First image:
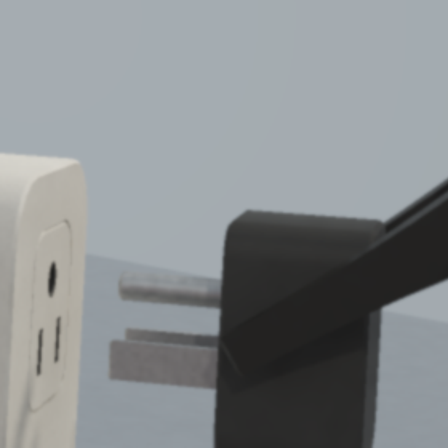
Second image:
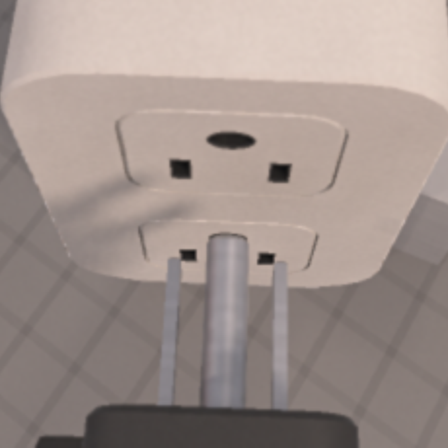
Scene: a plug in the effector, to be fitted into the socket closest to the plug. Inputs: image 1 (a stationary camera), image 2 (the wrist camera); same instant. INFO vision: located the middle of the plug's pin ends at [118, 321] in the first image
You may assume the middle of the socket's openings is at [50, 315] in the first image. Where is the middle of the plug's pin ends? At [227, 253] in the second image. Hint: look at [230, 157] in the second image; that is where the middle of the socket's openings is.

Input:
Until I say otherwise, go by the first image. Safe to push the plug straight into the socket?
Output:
Yes. It's lined up and straight, so push it straight in.
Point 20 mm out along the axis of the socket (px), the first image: [170, 326]
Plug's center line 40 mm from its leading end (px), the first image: [364, 343]
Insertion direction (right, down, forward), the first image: [-0.97, -0.06, 0.23]
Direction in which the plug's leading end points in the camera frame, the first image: [-0.97, -0.06, 0.23]
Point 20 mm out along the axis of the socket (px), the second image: [223, 332]
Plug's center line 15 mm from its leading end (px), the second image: [222, 396]
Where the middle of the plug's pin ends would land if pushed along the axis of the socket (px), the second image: [231, 157]
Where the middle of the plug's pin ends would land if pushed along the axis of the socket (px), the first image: [50, 314]
